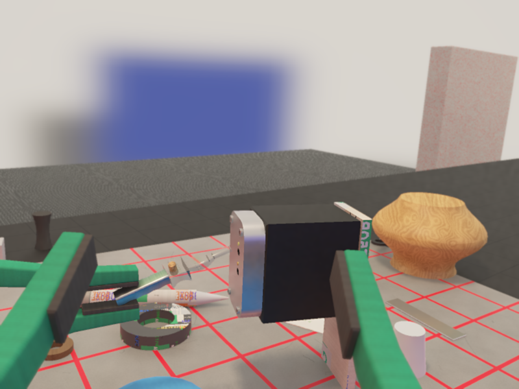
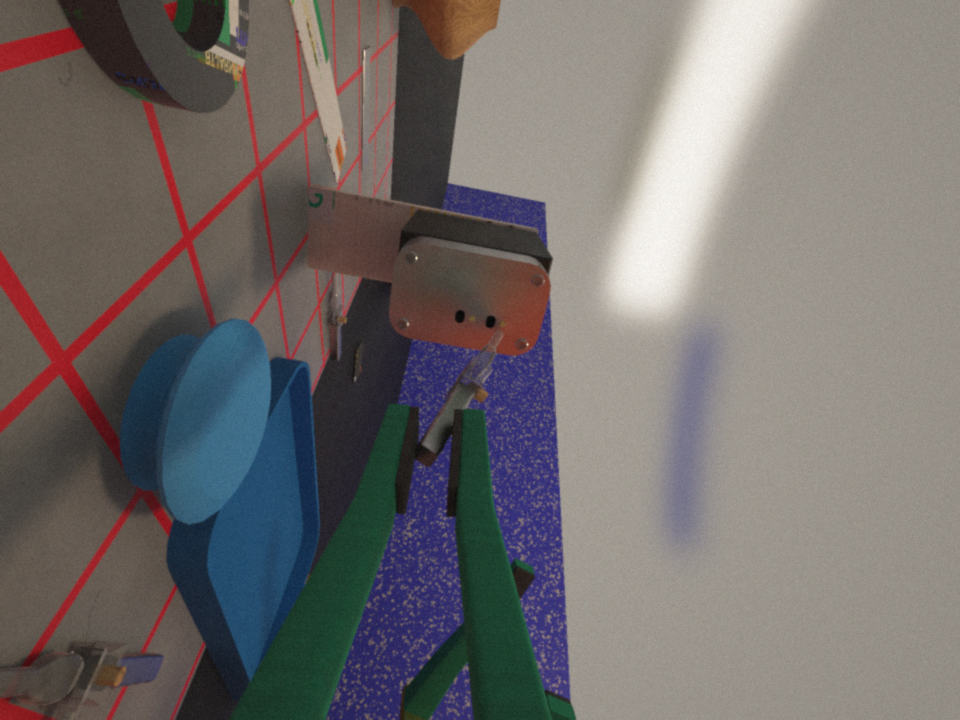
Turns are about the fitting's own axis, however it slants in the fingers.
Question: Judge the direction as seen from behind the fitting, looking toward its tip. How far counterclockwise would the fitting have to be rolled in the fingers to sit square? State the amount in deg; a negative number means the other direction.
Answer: 25
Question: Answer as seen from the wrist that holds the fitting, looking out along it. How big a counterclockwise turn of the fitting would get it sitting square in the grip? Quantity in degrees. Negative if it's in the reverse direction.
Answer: 25
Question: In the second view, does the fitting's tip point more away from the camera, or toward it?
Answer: away
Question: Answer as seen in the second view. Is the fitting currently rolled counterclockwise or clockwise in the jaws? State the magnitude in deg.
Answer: clockwise, 25°
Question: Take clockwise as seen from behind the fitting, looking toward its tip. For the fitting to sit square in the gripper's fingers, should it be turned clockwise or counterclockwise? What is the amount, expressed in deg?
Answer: counterclockwise, 25°
